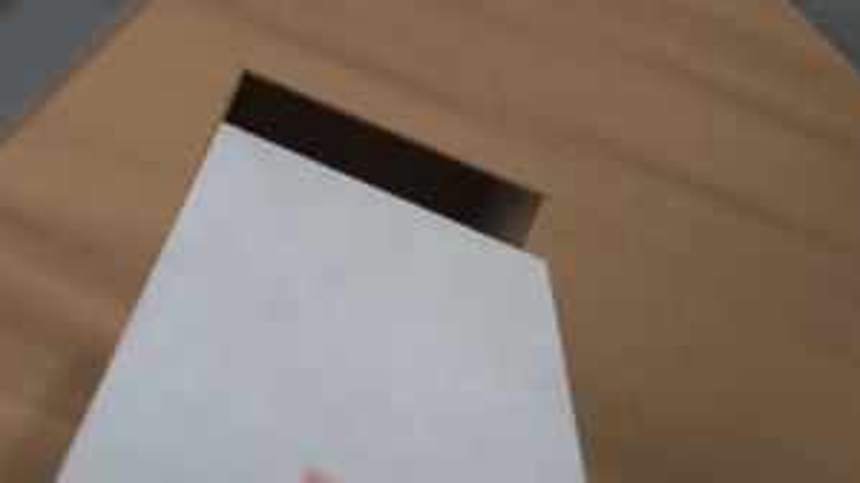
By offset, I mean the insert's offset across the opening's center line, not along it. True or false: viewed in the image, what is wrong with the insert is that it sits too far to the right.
False
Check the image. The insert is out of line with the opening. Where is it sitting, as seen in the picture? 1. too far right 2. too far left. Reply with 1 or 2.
2
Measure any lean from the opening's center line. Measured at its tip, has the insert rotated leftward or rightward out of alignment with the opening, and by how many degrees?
Rightward, 2.1°
